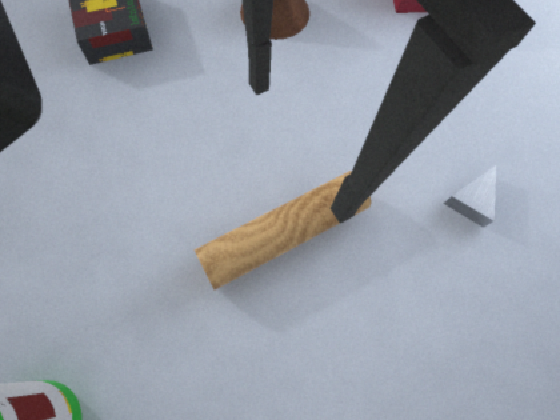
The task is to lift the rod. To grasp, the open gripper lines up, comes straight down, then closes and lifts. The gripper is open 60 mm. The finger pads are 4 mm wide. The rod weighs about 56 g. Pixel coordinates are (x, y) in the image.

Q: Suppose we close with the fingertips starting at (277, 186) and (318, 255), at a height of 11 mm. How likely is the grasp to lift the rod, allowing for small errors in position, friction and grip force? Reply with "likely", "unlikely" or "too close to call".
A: likely
